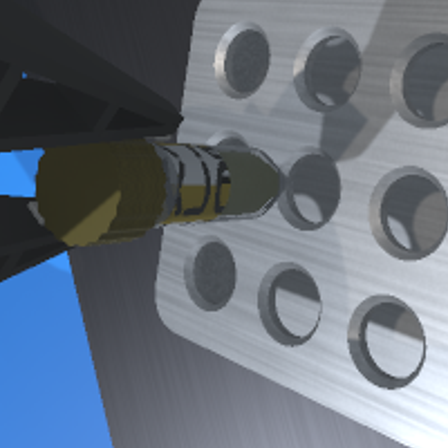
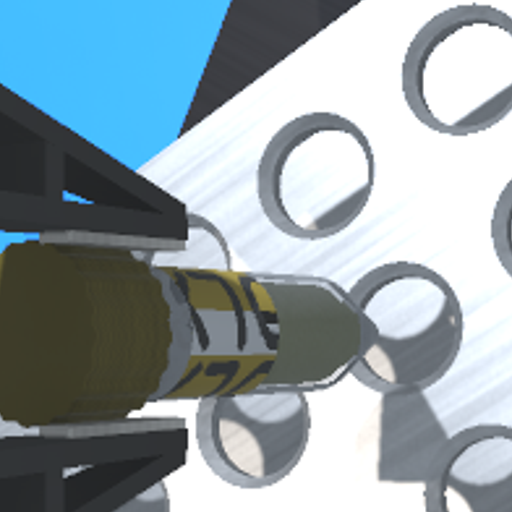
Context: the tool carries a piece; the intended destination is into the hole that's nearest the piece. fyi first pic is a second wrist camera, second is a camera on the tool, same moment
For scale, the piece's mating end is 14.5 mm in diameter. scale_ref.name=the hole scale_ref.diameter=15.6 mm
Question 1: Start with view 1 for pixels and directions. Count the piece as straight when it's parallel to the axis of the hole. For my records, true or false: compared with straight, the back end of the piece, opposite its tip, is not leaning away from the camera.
True

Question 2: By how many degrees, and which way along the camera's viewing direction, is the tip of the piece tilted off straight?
11° away from the camera

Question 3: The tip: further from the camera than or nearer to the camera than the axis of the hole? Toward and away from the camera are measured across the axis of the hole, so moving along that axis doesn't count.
Nearer

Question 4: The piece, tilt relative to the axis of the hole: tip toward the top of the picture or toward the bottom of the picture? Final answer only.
Up

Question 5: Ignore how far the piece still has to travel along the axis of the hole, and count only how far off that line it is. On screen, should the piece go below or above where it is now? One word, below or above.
below
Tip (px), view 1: [281, 182]
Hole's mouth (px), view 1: [306, 188]
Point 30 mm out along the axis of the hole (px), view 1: [209, 184]
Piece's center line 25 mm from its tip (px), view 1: [213, 183]
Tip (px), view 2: [367, 333]
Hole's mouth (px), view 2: [398, 328]
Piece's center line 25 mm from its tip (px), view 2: [254, 333]
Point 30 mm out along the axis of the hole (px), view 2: [309, 302]
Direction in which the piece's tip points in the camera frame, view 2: [0.57, 0.00, 0.82]
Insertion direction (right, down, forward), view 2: [0.42, 0.10, 0.90]
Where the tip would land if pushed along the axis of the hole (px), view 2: [395, 341]
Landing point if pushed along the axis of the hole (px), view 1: [312, 183]

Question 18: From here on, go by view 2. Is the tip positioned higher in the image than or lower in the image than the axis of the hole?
Lower
